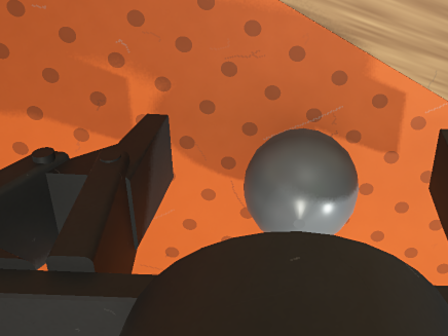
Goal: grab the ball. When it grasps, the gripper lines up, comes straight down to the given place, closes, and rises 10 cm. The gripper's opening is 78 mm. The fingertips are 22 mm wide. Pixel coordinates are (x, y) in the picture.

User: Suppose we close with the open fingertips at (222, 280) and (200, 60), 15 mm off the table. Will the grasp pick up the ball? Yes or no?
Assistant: No
